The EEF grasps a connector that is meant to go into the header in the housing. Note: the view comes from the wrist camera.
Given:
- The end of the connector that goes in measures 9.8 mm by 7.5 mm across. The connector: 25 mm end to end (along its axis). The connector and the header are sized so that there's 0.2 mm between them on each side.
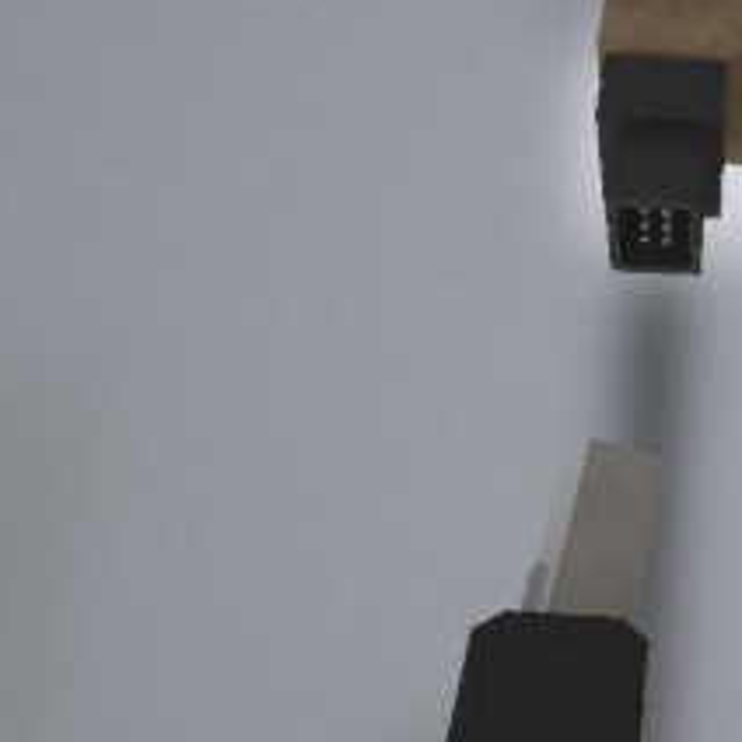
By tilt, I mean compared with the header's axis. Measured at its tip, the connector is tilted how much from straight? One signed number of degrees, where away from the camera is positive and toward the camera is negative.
-8.1°
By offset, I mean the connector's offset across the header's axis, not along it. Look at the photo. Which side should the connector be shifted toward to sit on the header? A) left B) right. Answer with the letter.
B
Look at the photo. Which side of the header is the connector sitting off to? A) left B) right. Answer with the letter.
A
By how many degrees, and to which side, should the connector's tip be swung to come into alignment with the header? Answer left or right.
6.8 degrees, left
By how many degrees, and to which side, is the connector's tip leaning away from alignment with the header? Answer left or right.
6.8 degrees, right
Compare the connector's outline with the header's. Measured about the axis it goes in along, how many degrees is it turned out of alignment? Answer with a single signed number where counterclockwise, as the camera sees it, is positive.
-22.0 degrees
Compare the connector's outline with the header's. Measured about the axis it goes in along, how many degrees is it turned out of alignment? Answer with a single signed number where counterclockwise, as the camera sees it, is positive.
-22.0 degrees
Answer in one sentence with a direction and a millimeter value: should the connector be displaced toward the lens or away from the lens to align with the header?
It should be displaced 2.3 mm away from the lens.
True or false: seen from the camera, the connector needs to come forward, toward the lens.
False
